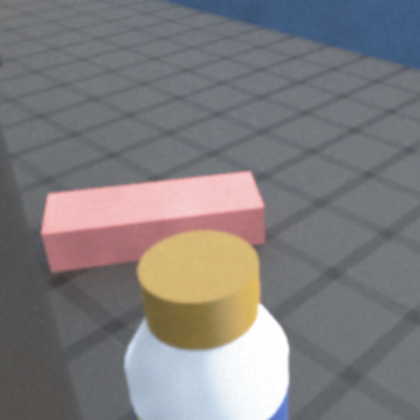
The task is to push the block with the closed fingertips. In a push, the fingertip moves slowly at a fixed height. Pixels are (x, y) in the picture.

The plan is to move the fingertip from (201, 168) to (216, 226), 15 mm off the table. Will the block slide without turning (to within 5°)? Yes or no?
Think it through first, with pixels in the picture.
In the picture, it goes mostly down.
The center of mass is at (157, 218). Projected to the push's height, it's at (156, 212).
The push's line passes right of the center of mass.
Pushing down, right of the center of mass, turns it clockwise.
Answer: No
